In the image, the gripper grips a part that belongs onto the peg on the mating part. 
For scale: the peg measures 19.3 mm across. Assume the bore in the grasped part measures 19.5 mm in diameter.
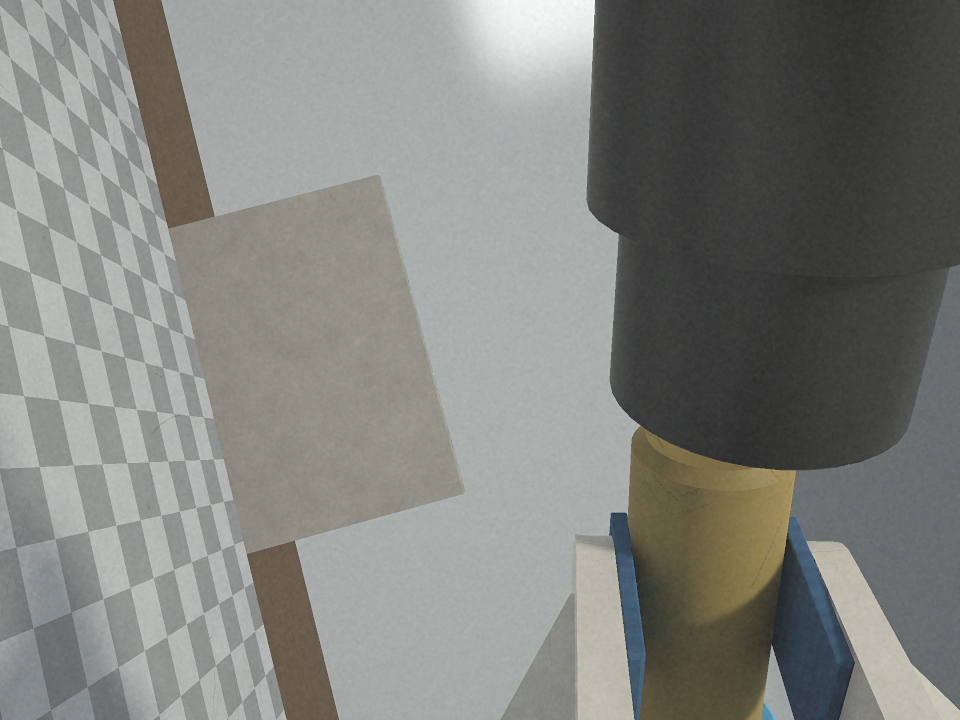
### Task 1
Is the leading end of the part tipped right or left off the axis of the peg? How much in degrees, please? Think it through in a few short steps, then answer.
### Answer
Leading end at (753, 389)
30 mm back along its center line: (802, 72)
If it were straight, that would be at (788, 69)
The difference has a component of 13.1 px right
At about 12.72 px/mm, that's 13.1 / 12.72 = 1.0 mm
Its back end leans asin(1.0 / 30) = 2° that way, so its leading end points left
=> 2° left
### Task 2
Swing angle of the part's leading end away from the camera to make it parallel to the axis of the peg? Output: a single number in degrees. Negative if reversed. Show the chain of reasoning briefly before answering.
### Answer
Leading end at (753, 389)
30 mm back along its center line: (802, 72)
If it were straight, that would be at (788, 69)
The difference has a component of 2.1 px closer to the camera
At about 1.17 px/mm, that's 2.1 / 1.17 = 1.8 mm
Its back end leans asin(1.8 / 30) = 3° that way, so its leading end points farther from the camera
=> -3
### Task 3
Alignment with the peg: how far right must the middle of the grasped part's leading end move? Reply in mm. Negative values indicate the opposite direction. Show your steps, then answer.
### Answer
Leading end at (753, 389), peg at (713, 435)
Gap along the axis ≈ 12.8 mm
Pushed straight on, it lands at (741, 499)
Its miss has a component of 33.8 px right
Scale that way ≈ 9.3 px/mm
Offset = 33.8 / 9.3 = 3.6 mm
=> -3.6
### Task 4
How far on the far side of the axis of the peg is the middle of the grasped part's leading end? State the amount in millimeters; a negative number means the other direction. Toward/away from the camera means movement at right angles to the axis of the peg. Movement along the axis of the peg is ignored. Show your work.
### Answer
Leading end at (753, 389), peg at (713, 435)
Gap along the axis ≈ 12.8 mm
Pushed straight on, it lands at (741, 499)
Its miss has a component of 59.5 px closer to the camera
Scale that way ≈ 4.48 px/mm
Offset = 59.5 / 4.48 = 13.3 mm
=> -13.3
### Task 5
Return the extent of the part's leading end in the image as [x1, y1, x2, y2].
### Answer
[609, 328, 909, 472]
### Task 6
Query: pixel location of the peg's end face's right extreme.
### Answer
(784, 443)
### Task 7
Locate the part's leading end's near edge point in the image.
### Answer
(748, 468)
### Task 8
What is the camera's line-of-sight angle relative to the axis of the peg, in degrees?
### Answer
62
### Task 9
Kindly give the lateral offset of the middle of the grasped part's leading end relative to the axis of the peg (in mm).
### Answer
13.8
